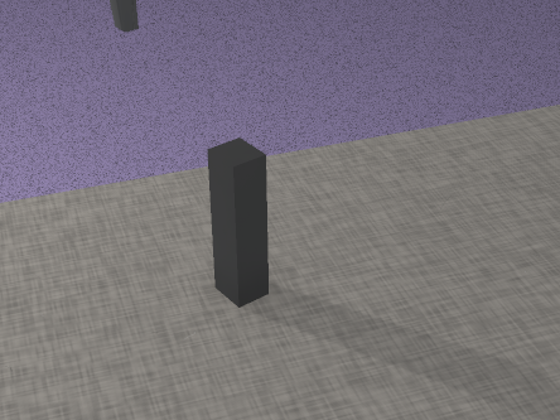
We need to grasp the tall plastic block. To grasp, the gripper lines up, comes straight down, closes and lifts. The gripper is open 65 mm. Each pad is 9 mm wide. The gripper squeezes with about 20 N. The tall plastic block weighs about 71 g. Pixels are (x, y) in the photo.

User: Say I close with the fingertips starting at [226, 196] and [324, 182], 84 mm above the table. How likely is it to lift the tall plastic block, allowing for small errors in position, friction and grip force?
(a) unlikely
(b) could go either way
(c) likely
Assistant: a
